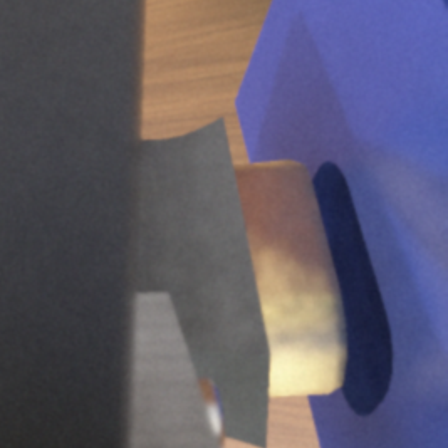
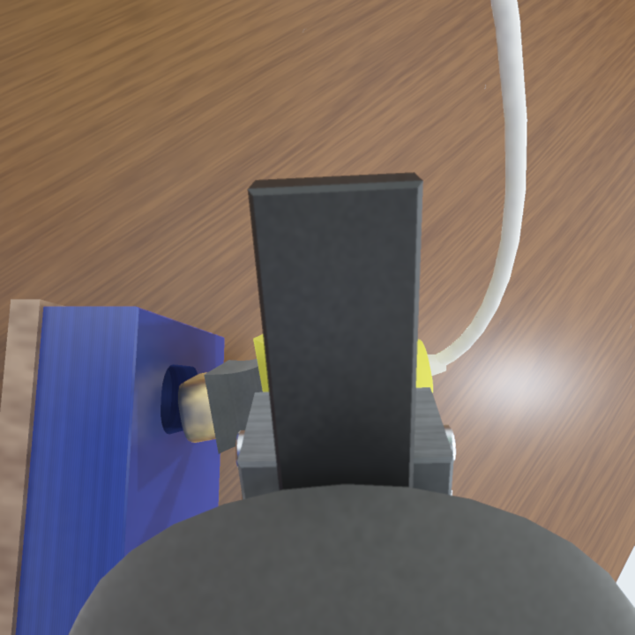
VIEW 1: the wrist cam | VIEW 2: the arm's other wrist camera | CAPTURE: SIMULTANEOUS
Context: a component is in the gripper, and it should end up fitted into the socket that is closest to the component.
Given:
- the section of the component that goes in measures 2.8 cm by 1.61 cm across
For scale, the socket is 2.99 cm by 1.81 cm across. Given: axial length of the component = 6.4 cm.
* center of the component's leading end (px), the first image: (320, 271)
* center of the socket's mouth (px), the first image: (343, 285)
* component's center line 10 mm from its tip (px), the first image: (232, 278)
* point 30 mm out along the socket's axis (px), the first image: (89, 295)
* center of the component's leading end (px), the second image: (193, 406)
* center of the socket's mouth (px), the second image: (182, 398)
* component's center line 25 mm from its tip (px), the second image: (282, 391)
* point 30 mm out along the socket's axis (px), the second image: (289, 399)
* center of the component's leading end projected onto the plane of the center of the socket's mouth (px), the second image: (182, 406)
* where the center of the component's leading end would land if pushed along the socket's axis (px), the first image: (347, 270)
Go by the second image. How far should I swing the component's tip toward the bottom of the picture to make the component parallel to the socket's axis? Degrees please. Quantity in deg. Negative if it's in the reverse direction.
-10.8
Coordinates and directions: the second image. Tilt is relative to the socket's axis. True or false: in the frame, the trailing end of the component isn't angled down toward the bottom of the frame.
True
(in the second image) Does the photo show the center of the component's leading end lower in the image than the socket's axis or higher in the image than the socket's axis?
lower
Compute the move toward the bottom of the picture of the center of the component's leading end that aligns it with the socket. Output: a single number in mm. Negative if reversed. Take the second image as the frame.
-2.3
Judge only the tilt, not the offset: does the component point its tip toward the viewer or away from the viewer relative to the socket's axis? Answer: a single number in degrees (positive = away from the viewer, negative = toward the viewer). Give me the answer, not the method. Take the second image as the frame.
-2.6
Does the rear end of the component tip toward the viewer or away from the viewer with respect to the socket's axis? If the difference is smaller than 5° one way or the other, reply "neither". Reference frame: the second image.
neither
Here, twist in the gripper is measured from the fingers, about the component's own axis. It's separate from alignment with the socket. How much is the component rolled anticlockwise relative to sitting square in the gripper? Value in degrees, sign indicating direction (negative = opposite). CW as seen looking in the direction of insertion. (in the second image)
-22.8
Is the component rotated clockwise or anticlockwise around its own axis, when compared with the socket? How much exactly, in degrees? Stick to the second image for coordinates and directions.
9.2° anticlockwise
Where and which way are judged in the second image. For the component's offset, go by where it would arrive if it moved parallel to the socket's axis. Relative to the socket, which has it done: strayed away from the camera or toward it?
away
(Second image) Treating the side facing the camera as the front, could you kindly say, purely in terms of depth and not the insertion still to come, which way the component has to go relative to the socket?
Toward the front
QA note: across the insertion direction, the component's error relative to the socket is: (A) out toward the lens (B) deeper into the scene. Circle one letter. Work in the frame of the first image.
A
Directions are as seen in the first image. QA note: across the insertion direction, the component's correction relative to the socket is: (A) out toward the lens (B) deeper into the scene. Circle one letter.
B
